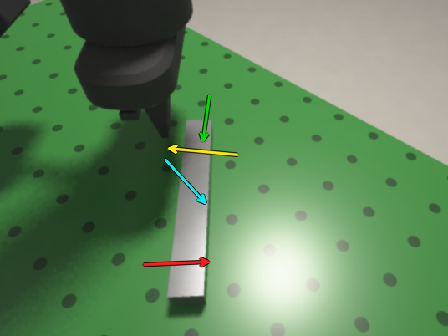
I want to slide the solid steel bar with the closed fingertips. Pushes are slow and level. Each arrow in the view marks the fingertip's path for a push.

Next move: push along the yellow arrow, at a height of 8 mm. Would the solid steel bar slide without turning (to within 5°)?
No.
